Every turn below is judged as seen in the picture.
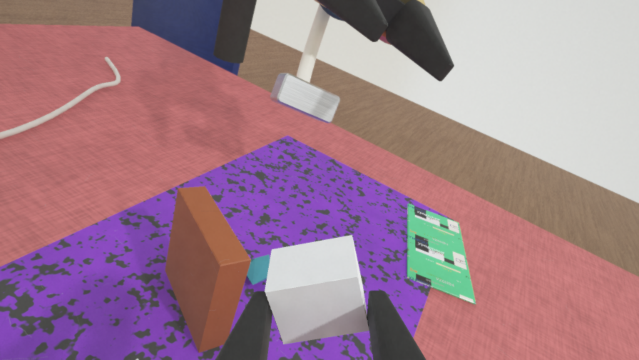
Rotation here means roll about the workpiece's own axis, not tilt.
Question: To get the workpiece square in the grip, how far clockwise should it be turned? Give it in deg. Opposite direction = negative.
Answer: 12
